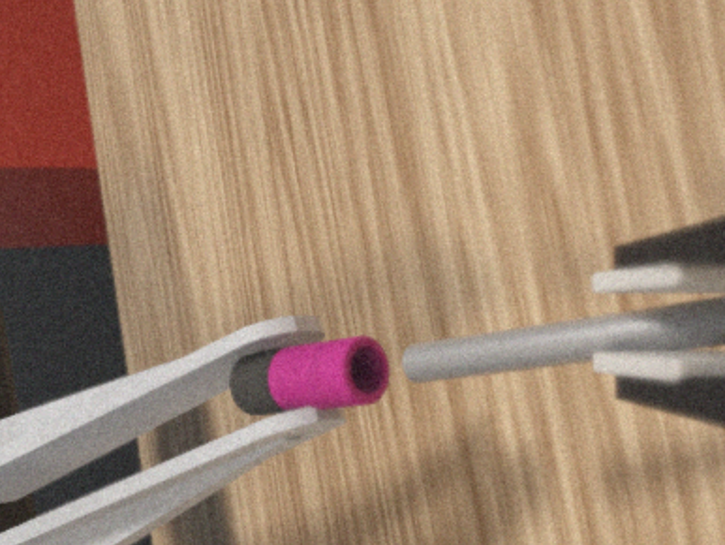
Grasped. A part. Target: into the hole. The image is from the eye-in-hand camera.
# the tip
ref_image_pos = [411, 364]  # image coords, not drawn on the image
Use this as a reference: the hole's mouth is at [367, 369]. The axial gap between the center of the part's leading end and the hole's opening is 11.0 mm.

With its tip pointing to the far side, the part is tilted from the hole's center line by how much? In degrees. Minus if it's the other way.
0

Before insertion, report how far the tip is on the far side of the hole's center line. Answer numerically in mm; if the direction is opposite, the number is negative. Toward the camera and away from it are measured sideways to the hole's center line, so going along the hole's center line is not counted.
-3.4

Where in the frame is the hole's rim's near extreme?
[350, 372]

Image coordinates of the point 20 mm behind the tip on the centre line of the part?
[542, 346]

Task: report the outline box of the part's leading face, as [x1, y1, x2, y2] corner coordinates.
[402, 350, 421, 378]

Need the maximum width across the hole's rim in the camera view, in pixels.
49

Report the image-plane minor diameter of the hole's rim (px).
34

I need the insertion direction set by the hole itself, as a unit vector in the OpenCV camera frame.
[-0.82, 0.14, 0.55]

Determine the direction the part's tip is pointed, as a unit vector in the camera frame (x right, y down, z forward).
[-0.82, 0.15, 0.55]

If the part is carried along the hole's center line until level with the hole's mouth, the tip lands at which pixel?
[349, 372]
